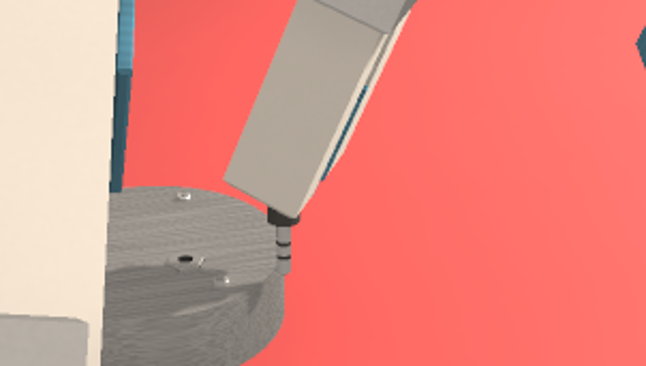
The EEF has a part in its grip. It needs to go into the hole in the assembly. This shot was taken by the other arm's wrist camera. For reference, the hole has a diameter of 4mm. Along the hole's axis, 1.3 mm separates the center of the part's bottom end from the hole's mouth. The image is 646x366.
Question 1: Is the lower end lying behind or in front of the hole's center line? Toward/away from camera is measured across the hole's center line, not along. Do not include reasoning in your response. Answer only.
in front

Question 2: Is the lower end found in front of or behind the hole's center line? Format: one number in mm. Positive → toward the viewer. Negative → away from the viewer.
11

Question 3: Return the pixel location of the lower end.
(284, 272)

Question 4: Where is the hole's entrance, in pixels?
(185, 259)

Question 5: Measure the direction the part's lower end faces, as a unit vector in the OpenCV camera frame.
[0.05, 0.95, 0.31]

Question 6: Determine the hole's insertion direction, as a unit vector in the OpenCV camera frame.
[0.07, 0.94, 0.33]

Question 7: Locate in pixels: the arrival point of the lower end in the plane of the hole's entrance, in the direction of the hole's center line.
(284, 277)
